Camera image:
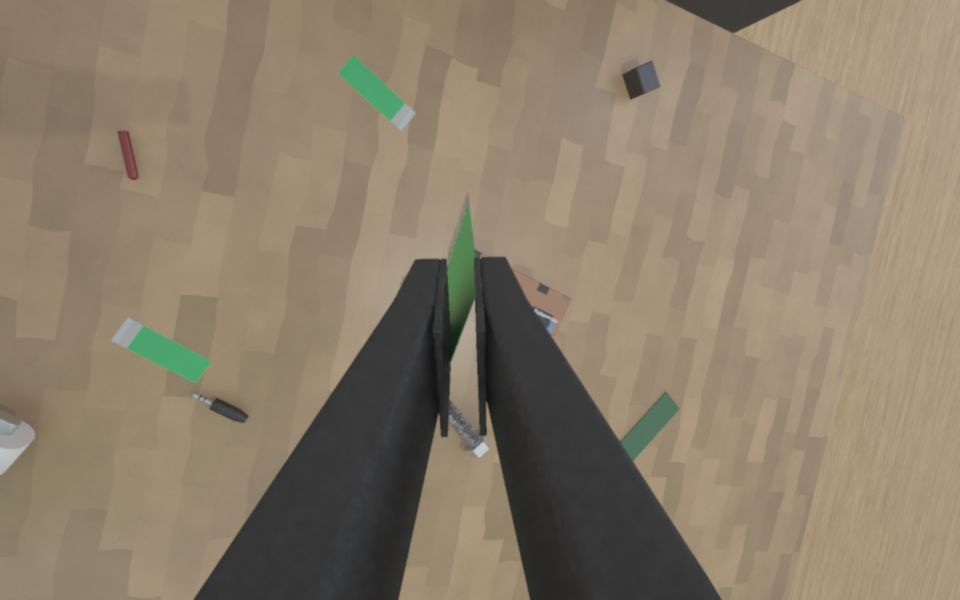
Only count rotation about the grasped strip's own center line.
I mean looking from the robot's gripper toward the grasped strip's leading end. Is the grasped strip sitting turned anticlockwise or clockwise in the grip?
clockwise
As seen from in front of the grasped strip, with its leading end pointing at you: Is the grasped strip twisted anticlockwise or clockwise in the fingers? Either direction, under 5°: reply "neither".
anticlockwise
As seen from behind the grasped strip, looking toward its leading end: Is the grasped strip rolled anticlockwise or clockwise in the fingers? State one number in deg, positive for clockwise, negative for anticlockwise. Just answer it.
20
